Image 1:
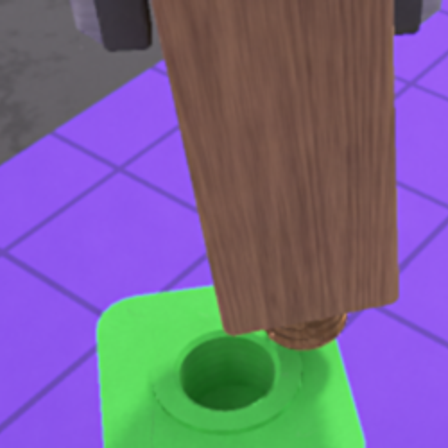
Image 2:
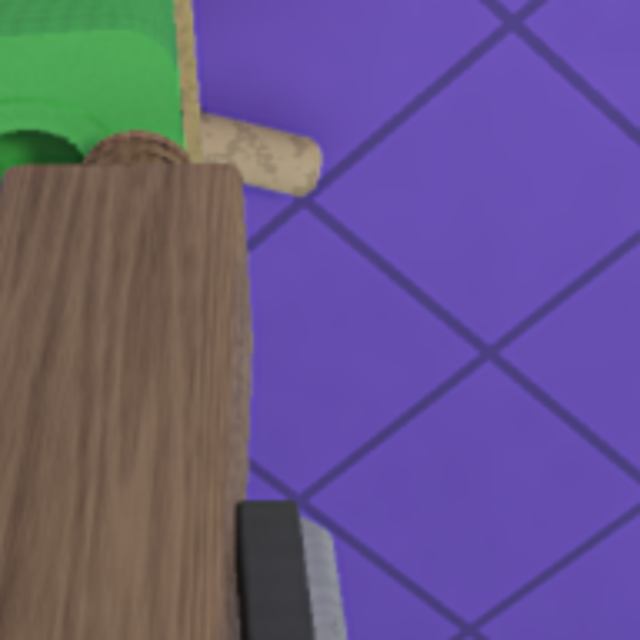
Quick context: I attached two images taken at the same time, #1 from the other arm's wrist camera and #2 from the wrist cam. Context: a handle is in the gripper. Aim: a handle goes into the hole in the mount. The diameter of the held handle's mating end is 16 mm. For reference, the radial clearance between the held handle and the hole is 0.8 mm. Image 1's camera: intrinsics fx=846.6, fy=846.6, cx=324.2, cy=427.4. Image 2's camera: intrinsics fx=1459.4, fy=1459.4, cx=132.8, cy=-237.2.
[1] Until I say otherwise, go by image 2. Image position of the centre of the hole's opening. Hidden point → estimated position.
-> (29, 188)
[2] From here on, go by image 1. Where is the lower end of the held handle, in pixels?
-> (305, 318)
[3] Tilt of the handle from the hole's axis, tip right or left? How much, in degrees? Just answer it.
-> right, 4.5°
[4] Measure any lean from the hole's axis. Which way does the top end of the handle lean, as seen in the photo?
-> Left
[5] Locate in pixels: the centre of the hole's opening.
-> (226, 369)
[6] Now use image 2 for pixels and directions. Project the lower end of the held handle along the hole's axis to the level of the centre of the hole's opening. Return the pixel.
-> (139, 152)
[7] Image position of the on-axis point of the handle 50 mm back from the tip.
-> (101, 498)
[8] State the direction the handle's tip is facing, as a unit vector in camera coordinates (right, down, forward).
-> [0.08, -0.38, 0.92]
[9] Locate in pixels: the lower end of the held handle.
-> (139, 177)
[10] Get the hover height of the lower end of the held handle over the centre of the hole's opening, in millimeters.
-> 5 mm
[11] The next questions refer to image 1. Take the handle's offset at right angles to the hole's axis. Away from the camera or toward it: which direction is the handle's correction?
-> Toward the camera.
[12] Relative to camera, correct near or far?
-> Near
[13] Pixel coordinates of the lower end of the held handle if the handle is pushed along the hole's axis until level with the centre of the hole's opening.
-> (305, 338)
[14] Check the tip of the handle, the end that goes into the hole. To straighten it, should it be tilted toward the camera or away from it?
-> Toward the camera
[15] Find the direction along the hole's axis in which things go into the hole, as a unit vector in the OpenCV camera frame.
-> [-0.01, 0.58, 0.81]
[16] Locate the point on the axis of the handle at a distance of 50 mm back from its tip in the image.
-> (274, 72)
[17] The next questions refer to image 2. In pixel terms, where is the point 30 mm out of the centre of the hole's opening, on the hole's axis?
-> (12, 347)
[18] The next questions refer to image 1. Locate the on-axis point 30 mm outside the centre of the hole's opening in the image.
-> (210, 243)
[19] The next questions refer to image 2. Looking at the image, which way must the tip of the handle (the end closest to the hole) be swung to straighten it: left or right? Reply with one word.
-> left
